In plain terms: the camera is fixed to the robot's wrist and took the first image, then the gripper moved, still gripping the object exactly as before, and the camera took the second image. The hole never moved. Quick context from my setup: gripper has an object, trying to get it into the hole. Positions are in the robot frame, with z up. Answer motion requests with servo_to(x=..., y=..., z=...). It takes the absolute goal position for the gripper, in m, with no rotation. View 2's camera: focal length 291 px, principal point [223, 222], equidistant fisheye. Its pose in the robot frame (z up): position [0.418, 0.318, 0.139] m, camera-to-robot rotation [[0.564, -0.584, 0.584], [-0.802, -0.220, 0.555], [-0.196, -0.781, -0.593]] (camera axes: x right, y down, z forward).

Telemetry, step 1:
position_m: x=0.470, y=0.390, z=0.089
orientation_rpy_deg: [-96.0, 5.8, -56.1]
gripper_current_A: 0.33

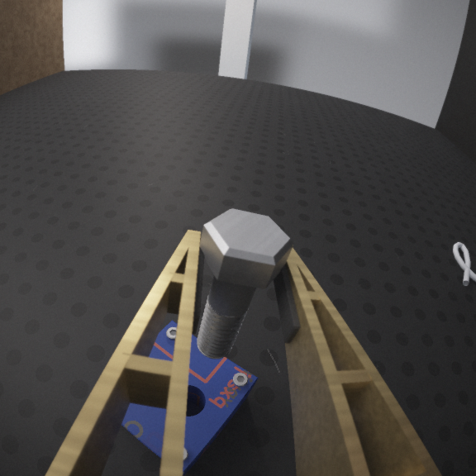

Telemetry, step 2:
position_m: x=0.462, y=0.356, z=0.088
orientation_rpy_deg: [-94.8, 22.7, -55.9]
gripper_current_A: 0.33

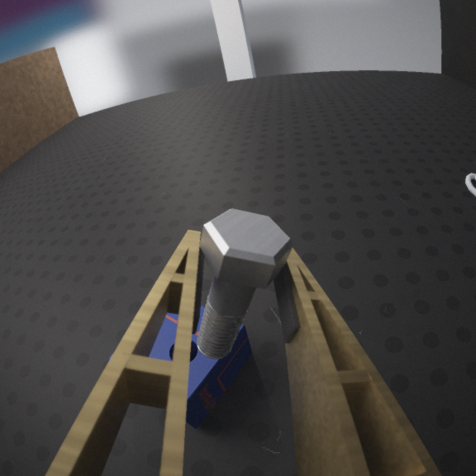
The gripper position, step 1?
x=0.470, y=0.390, z=0.089
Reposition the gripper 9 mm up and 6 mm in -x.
servo_to(x=0.456, y=0.356, z=0.097)
